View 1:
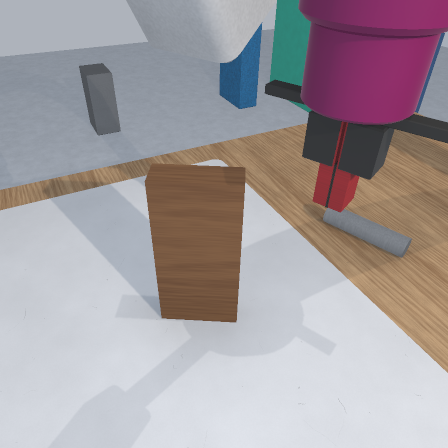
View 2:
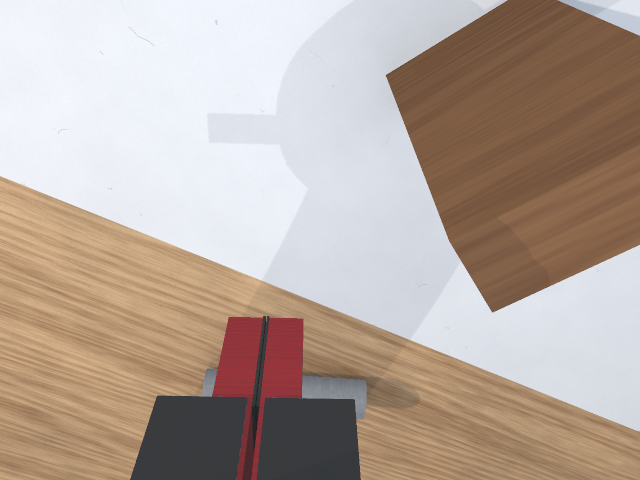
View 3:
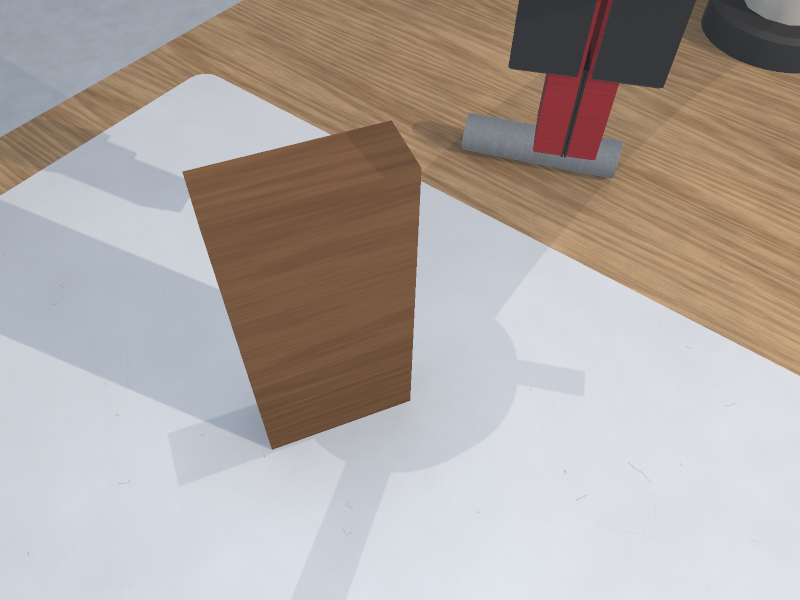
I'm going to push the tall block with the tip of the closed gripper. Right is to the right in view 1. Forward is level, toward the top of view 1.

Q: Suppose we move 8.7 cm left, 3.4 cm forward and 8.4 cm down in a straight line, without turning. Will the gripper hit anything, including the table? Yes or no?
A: Yes
